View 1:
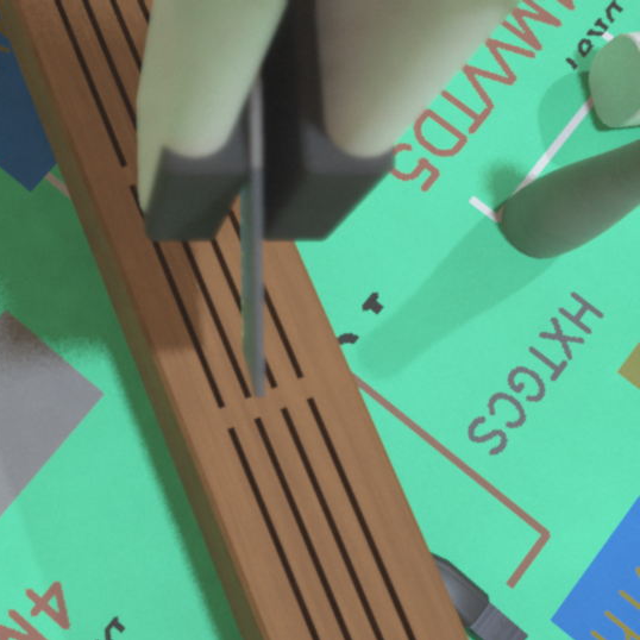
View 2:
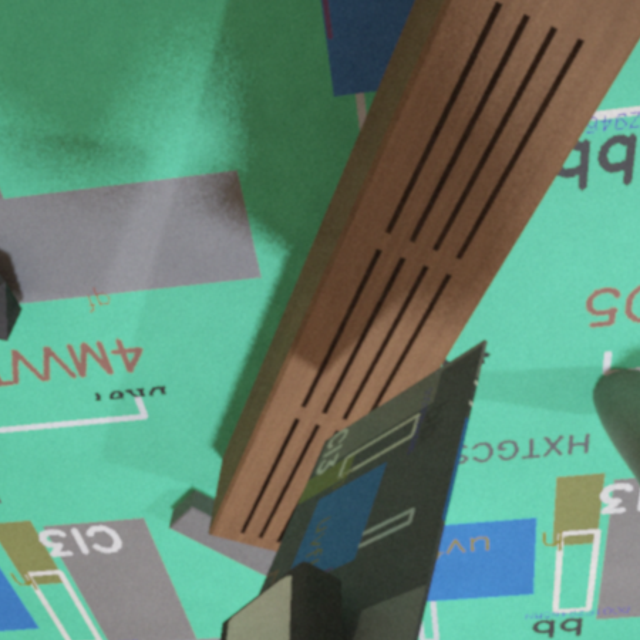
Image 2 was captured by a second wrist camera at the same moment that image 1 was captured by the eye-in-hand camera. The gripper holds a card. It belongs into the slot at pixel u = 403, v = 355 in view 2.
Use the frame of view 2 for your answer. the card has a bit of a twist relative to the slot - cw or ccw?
cw

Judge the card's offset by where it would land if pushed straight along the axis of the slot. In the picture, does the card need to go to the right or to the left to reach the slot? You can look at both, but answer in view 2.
It needs to go to the right.

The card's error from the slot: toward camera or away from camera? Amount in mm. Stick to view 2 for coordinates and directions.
Toward camera, 8 mm.

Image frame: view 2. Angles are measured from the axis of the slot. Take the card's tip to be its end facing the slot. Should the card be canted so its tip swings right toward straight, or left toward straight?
Left

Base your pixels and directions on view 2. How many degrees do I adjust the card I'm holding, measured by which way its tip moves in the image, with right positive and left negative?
-16°

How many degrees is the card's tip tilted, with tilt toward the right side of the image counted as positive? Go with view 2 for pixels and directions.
16°
